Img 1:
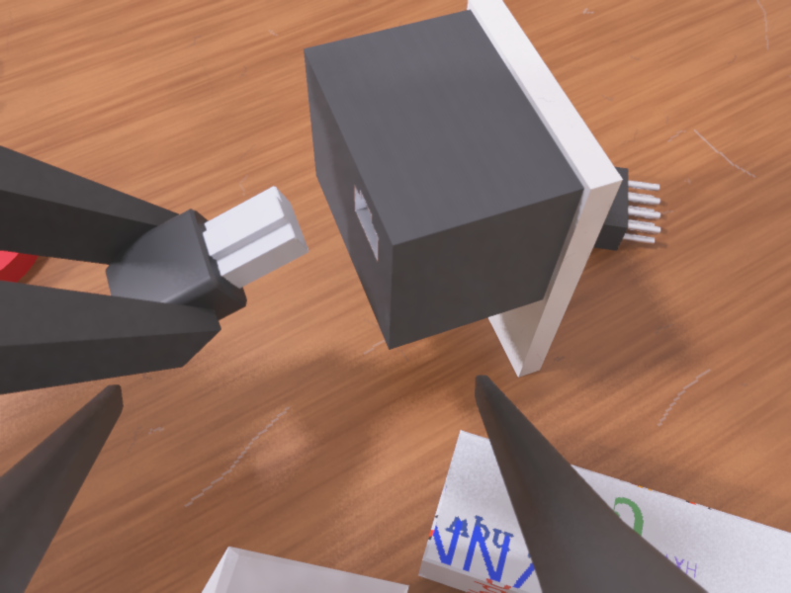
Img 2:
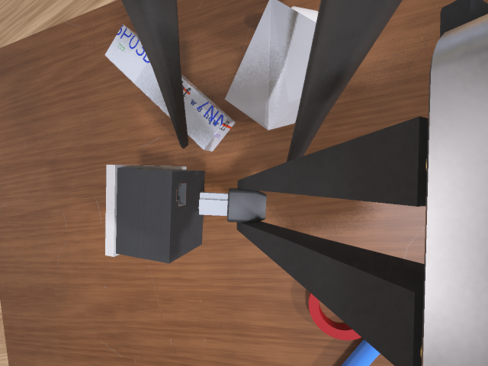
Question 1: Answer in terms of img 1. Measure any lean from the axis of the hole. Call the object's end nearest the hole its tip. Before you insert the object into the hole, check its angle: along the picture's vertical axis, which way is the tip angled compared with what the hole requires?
Up
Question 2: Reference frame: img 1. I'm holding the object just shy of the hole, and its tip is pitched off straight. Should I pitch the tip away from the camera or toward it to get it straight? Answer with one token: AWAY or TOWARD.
AWAY
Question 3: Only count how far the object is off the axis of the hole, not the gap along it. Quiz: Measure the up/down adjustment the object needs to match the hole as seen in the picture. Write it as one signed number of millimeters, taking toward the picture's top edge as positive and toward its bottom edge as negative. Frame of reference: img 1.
-4.4 mm
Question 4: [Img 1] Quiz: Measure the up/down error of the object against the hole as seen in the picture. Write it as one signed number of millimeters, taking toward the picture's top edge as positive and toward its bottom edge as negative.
+4.4 mm
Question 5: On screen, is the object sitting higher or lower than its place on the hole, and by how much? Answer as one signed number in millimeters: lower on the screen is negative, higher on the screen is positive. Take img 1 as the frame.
+4.4 mm
